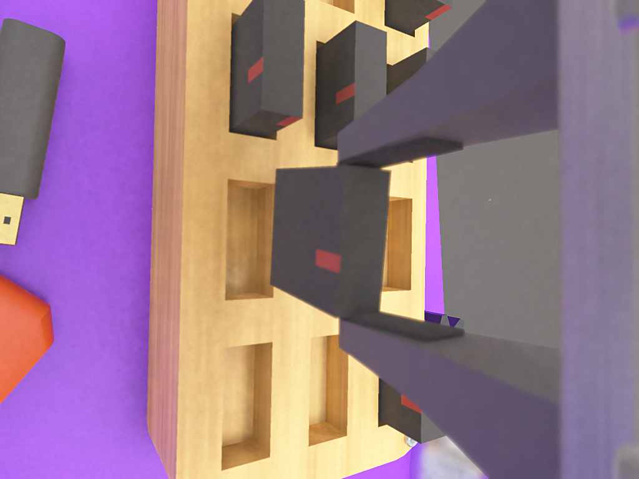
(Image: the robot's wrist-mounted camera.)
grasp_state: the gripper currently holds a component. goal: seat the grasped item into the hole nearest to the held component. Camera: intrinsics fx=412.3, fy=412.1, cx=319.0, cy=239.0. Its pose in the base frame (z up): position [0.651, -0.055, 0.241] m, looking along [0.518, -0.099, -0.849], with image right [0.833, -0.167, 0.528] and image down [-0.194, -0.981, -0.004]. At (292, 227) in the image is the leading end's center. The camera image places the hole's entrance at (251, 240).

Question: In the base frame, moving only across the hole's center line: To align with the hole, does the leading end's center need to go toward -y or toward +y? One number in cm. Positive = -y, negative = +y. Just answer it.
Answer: 0.2
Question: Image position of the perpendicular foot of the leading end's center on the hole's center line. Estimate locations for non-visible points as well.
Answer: (269, 240)
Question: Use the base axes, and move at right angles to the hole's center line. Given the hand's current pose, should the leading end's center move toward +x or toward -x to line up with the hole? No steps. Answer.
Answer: -x
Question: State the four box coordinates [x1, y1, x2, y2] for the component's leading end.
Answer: [269, 168, 314, 284]
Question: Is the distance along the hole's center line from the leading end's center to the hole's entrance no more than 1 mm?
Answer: No
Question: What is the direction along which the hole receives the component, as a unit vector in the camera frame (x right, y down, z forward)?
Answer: [-0.53, 0.00, 0.85]
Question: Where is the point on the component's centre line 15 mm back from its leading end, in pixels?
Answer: (327, 235)
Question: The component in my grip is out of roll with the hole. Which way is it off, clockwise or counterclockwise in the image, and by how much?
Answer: Counterclockwise, by 2°.
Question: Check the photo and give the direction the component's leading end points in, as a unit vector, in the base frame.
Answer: [0.03, 0.13, -0.99]
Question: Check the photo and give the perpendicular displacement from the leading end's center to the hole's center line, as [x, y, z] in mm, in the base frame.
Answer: [-6.0, -1.7, 0.0]
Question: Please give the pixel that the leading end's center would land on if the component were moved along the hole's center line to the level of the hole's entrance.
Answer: (272, 228)
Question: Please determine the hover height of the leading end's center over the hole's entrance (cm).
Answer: 1.0
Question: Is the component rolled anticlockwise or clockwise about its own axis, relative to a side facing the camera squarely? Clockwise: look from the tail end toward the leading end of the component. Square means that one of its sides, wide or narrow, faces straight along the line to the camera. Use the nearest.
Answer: Anticlockwise
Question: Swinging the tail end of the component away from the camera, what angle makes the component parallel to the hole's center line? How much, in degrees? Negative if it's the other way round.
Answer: 1
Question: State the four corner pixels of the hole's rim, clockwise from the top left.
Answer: (227, 178), (275, 183), (273, 297), (224, 300)
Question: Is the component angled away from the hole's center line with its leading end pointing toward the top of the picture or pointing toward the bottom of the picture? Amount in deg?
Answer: 7° up
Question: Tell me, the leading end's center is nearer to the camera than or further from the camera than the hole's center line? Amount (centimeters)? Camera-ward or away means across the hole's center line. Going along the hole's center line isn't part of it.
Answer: 0.6 cm further
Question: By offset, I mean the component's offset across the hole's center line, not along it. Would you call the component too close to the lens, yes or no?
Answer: No
